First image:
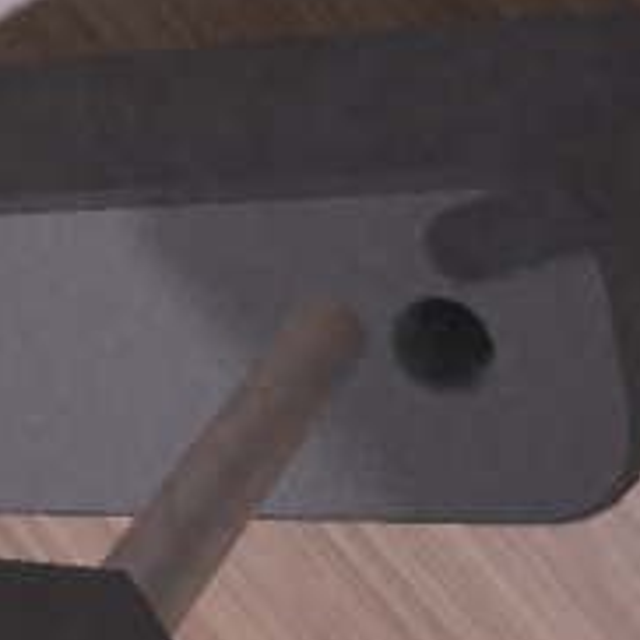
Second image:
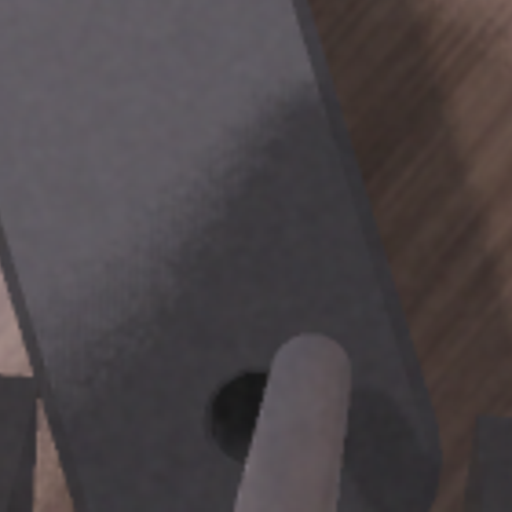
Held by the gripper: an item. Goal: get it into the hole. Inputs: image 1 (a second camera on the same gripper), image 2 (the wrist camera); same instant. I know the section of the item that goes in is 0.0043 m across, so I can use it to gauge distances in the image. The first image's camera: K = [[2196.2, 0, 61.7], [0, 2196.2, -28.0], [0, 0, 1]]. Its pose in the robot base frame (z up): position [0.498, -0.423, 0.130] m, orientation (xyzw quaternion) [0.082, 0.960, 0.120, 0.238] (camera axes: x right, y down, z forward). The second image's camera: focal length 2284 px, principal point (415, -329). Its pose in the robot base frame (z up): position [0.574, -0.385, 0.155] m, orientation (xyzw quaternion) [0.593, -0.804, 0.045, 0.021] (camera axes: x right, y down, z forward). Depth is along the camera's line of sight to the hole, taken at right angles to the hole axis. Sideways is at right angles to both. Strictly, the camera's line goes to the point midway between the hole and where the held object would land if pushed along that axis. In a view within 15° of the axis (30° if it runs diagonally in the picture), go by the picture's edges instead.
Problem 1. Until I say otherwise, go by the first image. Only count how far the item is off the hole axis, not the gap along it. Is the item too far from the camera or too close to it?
Too close to the camera, by 0.6 mm.
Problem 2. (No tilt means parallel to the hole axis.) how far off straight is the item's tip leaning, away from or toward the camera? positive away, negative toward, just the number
-4.8°
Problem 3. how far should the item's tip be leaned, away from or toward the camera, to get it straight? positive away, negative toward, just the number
+4.8°
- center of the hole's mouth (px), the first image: (443, 345)
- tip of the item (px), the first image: (328, 334)
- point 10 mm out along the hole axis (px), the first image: (386, 428)
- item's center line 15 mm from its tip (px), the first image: (214, 491)
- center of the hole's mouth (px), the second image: (255, 420)
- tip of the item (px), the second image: (311, 374)
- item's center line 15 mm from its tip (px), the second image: (296, 454)
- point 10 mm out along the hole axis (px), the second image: (259, 474)
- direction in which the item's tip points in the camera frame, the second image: [0.00, 0.06, 1.00]
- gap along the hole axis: 7.3 mm
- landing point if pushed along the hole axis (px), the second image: (306, 341)
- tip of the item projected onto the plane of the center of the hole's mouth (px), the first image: (372, 279)
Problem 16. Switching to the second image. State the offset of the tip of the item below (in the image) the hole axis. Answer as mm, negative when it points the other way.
-4.3
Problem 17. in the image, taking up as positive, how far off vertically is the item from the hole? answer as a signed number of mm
+4.3 mm
